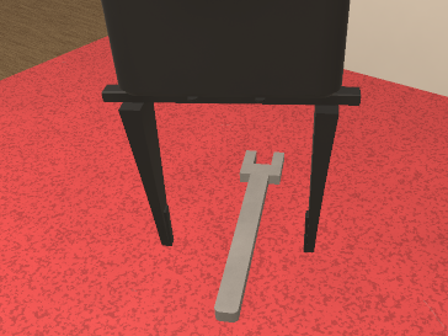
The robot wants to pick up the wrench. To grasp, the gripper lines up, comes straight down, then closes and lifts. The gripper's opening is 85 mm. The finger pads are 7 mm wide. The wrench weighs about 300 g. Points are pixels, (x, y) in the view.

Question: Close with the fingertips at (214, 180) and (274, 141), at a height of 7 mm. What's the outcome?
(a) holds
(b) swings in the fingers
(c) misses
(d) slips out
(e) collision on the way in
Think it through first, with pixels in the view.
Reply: Way in: clear.
The fingers overlap it by 3 mm from their tips.
Width at the pads: 21 mm
Once gripped, the pads press on it about 15° from head-on.
Weight: about 300 g
Center of mass: (250, 215), 84 mm horizontally from the middle of where it's gripped
That's more twist than the pads can resist.
Answer: b
